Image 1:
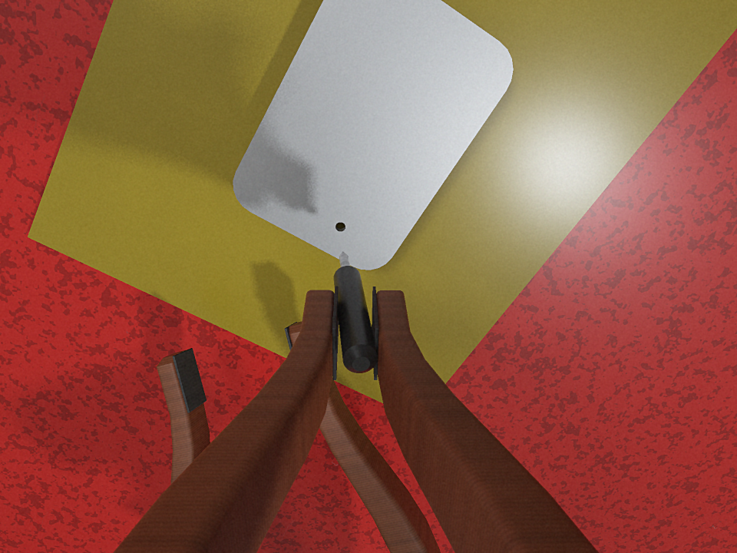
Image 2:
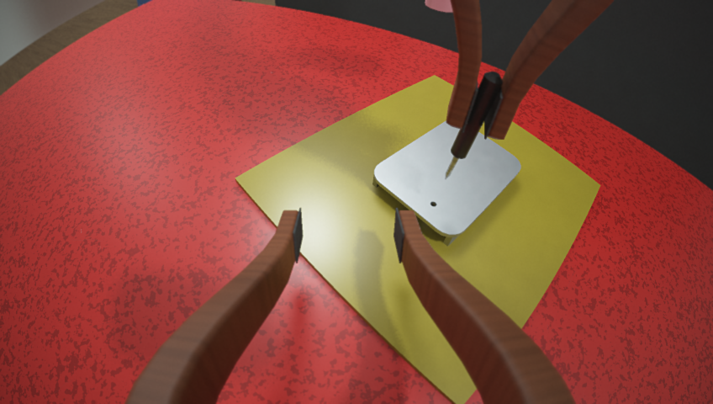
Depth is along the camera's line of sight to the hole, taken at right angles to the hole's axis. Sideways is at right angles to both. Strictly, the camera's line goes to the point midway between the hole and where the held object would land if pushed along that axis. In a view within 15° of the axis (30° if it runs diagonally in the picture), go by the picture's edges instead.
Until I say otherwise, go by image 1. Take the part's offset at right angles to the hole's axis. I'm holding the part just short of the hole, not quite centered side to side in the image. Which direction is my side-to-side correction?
Leftward.
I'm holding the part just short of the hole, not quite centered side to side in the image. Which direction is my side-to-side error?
Rightward.
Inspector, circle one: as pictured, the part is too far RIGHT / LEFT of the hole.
Right
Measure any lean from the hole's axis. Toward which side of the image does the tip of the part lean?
Left
